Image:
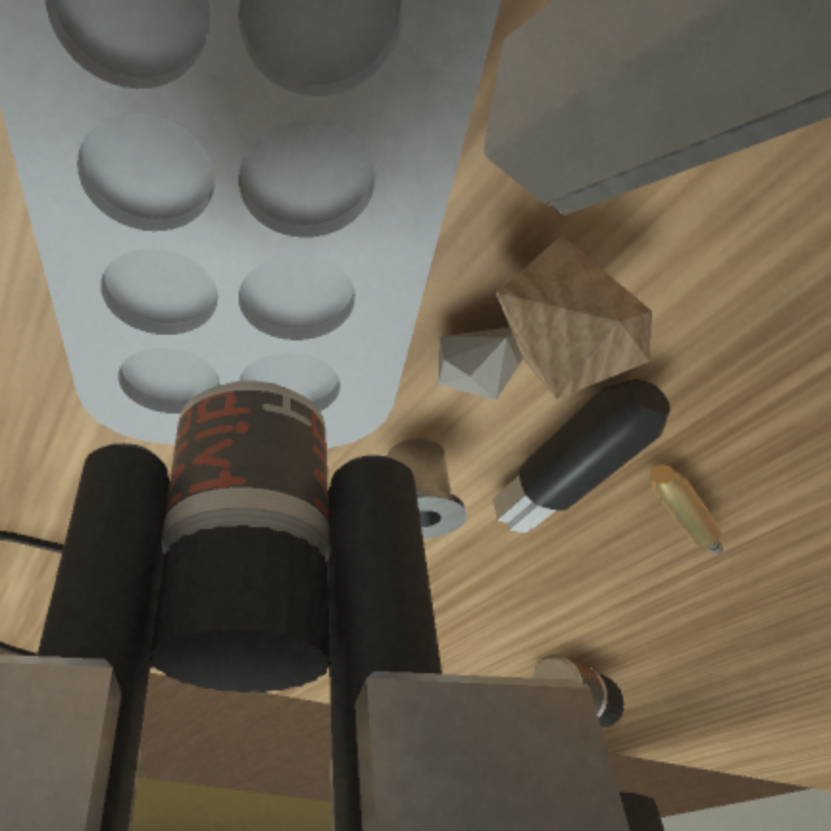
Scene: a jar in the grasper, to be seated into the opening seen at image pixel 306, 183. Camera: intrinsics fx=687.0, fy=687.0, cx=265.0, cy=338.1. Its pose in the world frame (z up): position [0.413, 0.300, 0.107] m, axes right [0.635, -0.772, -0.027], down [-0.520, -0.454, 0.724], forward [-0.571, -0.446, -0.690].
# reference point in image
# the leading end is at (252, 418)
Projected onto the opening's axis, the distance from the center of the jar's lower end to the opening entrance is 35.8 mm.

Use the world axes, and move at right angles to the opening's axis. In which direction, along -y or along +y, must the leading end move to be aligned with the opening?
+y

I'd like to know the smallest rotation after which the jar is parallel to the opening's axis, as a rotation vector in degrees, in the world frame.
[0, 0, 0]

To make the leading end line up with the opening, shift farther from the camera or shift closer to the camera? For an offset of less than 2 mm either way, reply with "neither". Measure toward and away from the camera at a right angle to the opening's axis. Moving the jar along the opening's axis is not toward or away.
Closer

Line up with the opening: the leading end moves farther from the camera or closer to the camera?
Closer

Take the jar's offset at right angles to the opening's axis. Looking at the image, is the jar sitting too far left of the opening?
Yes

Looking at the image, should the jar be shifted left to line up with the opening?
No

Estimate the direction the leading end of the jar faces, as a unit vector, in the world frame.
[0.00, 0.00, -1.00]

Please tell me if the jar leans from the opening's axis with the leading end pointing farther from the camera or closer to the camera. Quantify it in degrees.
0°

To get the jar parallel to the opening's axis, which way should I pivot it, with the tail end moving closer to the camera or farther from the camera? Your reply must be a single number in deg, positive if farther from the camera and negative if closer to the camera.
0

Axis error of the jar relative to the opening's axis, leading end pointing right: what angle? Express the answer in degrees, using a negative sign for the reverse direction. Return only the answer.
0

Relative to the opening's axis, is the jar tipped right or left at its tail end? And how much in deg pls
0°
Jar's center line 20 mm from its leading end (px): (246, 541)
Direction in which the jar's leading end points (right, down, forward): [0.03, -0.72, 0.69]
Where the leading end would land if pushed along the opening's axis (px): (260, 264)
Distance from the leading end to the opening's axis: 20 mm
